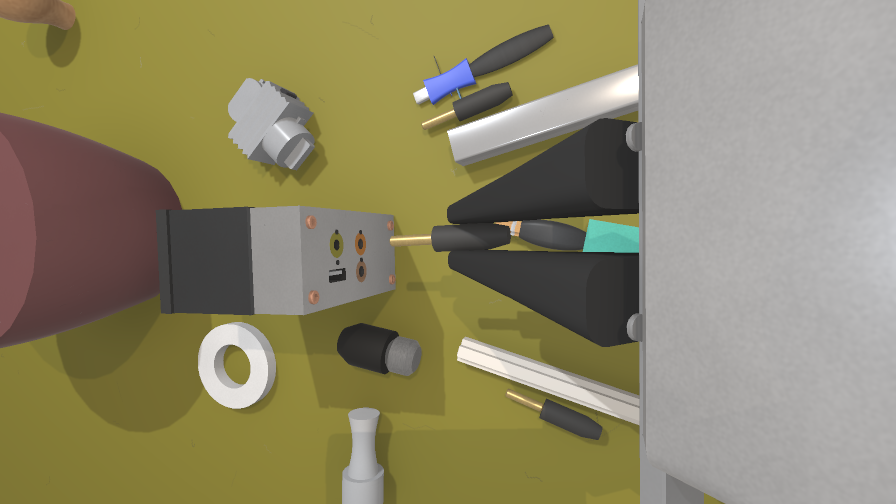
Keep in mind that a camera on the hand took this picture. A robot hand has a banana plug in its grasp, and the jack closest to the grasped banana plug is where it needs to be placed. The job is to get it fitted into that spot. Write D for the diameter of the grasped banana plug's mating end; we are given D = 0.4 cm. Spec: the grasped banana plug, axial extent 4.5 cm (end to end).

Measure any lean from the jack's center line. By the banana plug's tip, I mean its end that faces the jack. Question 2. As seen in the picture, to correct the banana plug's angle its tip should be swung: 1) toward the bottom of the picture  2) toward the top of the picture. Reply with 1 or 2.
2

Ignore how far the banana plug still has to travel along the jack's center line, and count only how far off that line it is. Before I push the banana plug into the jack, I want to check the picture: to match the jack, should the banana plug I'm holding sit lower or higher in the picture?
lower

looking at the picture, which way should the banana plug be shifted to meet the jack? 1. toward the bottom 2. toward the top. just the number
1

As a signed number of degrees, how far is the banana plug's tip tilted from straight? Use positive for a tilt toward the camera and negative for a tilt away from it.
-2°
